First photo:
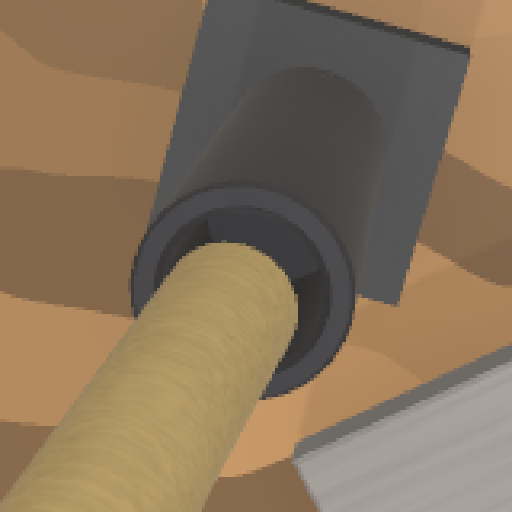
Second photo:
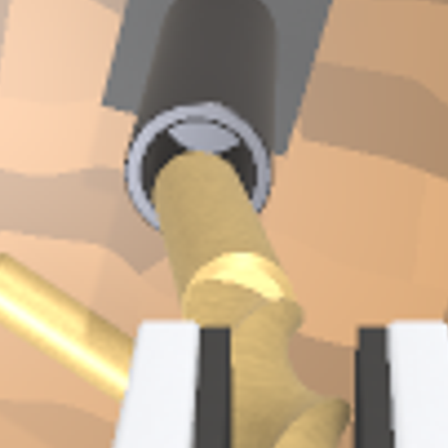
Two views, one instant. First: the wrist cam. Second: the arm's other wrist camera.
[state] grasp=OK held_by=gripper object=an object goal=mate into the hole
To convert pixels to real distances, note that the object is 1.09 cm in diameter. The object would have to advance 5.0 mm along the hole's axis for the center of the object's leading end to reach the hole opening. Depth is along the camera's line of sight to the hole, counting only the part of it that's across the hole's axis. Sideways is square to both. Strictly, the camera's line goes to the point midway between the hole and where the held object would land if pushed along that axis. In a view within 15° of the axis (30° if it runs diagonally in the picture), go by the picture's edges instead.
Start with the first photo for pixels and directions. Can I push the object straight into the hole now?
No. Tilt the object's rear end 4° to the right and 9° toward the viewer, pivoting on its leading end. Then push it straight in.
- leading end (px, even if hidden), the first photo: (233, 301)
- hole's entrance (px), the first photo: (241, 293)
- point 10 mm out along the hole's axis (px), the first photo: (227, 327)
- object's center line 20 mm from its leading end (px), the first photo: (165, 409)
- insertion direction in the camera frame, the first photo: [0.00, -0.25, 0.97]
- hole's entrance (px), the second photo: (198, 174)
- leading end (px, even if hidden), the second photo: (196, 193)
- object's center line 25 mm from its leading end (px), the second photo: (214, 241)
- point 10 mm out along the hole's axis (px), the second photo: (194, 201)
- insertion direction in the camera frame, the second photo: [0.02, -0.44, 0.90]
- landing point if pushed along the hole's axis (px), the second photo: (198, 180)
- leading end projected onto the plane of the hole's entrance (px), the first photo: (241, 285)
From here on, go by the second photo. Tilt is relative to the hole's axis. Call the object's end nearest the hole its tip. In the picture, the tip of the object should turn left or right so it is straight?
right
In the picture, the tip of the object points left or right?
left
